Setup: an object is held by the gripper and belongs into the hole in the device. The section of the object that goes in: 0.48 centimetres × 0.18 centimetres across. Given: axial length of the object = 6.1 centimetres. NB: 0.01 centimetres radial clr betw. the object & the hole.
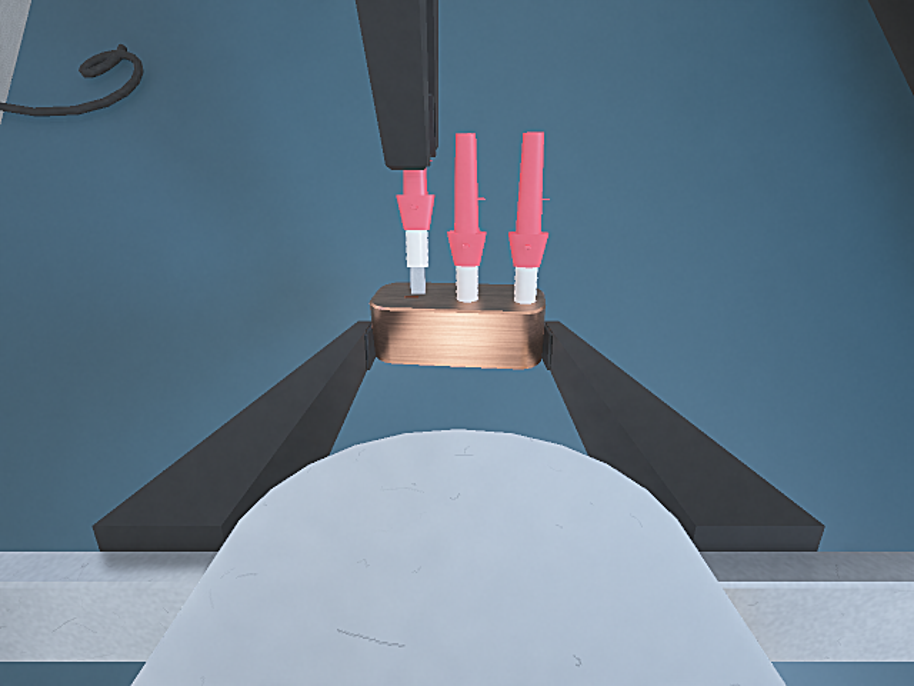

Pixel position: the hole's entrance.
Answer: (411, 296)
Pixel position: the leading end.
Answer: (418, 293)
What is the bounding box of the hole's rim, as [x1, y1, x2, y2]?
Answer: [403, 295, 419, 298]
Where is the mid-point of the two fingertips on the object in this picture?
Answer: (413, 161)
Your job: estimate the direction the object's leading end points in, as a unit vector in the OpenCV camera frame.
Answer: [0.01, 0.97, 0.25]
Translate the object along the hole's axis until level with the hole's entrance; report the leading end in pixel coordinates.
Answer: (418, 299)
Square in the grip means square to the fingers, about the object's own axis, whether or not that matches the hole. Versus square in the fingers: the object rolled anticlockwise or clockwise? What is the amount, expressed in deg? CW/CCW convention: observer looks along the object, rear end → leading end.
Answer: Hard to tell from this view: probably between 12 degrees clockwise and 35 degrees anticlockwise. A closer look or another angle would help.
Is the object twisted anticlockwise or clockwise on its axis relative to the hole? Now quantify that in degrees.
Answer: Hard to tell from this view: probably between 31 degrees clockwise and 16 degrees anticlockwise. A closer look or another angle would help.
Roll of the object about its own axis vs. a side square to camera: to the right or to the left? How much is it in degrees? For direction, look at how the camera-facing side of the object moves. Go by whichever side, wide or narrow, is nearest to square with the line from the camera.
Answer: Hard to tell from this view: probably between 39 degrees left and 8 degrees right. I'd look again from closer, or from another side.
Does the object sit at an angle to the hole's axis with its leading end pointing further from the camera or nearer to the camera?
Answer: Nearer
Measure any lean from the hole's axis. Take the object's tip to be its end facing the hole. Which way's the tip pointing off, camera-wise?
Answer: Toward the camera.
